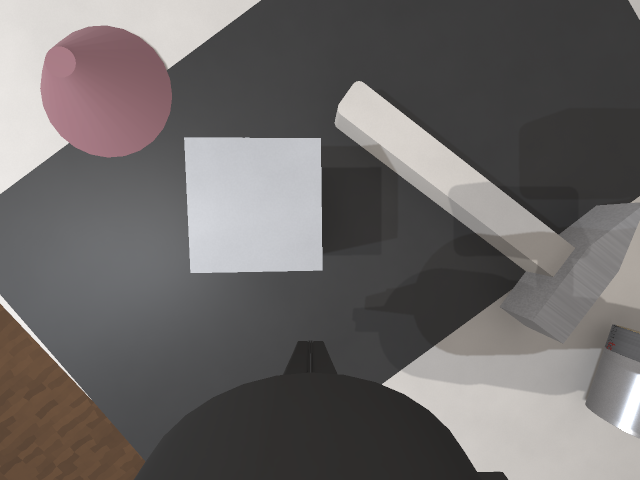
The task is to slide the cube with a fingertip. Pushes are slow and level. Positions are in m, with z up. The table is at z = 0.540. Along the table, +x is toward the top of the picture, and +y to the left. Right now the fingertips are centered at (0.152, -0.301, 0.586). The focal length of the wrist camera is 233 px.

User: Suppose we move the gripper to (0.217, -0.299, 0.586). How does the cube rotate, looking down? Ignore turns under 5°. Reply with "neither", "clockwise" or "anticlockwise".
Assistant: anticlockwise

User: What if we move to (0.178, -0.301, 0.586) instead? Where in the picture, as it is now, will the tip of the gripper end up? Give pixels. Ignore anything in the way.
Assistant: (309, 296)

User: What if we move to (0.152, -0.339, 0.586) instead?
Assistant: (387, 346)

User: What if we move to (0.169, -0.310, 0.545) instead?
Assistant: (323, 291)

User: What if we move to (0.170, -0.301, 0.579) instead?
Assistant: (310, 307)
